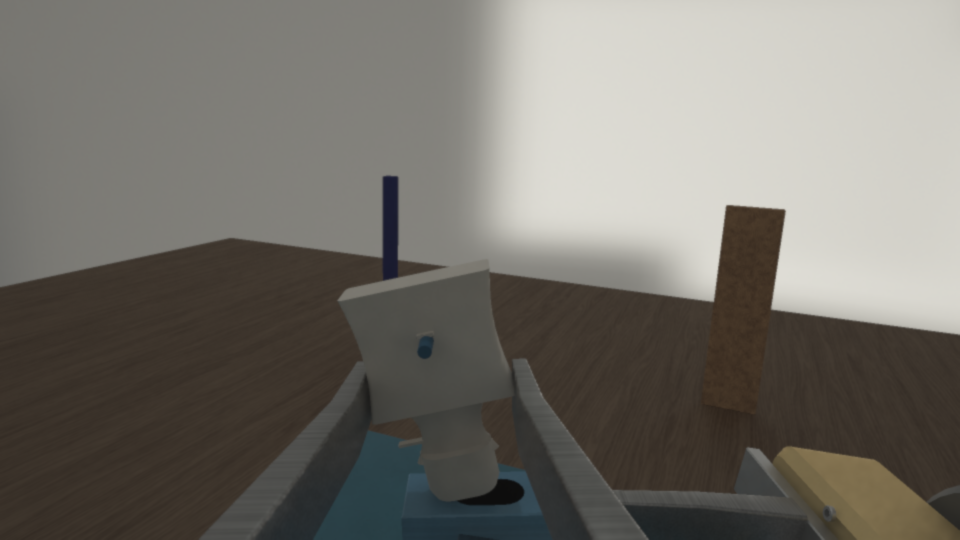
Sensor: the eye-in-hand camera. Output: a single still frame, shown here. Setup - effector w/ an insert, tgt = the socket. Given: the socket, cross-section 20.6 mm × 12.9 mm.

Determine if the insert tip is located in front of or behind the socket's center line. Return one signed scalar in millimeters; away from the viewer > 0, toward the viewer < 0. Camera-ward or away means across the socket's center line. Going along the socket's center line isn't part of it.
-1
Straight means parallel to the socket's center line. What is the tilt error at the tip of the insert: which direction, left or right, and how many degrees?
Right, 12°
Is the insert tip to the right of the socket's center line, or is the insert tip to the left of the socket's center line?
left
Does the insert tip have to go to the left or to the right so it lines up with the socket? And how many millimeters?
6 mm right
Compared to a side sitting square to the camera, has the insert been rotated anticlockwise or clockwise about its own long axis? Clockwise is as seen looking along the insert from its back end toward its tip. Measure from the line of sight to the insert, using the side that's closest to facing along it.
clockwise
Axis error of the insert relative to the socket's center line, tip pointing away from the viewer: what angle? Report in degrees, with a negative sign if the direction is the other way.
0
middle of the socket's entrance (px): [488, 491]
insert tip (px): [466, 487]
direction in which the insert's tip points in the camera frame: [0.21, 0.95, 0.23]
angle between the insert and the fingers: 91°
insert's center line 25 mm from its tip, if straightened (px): [464, 405]
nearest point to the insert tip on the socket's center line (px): [488, 485]
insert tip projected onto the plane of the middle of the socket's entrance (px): [466, 493]
